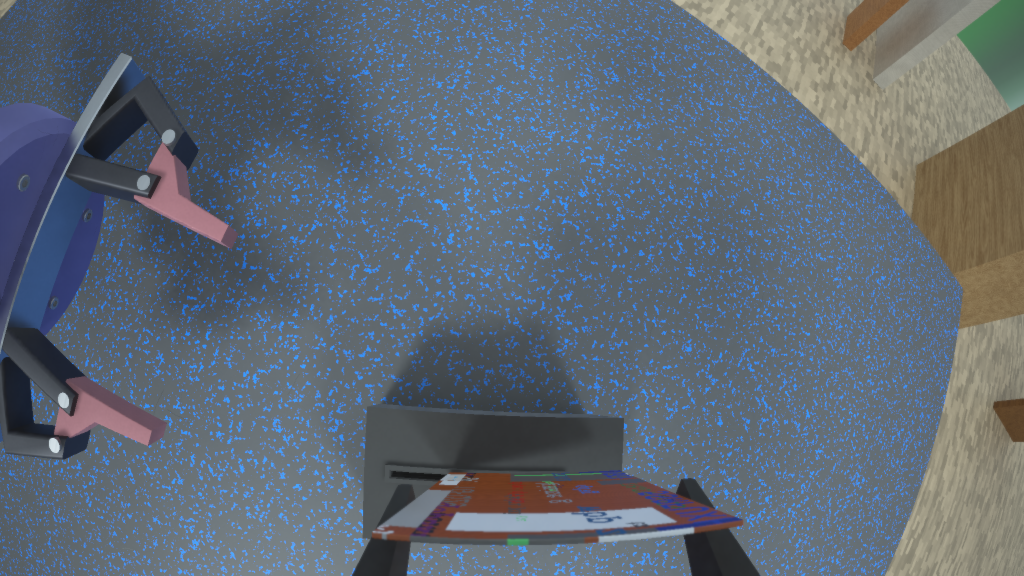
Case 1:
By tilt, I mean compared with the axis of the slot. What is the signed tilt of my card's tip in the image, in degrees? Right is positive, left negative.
10°
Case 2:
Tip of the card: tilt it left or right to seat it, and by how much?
Left by 10°
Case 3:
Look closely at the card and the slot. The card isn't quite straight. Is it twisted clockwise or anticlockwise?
anticlockwise
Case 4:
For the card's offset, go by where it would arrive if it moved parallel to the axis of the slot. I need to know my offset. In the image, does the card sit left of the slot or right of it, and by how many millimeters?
Right of it, 18 mm
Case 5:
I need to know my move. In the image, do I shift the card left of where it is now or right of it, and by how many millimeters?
Left of it, 18 mm
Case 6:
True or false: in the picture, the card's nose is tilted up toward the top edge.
False
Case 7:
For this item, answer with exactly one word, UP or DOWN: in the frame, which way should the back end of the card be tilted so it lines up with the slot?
DOWN
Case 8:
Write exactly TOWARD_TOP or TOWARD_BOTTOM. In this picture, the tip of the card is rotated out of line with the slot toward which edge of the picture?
TOWARD_BOTTOM
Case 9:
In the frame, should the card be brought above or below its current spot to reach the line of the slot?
Below
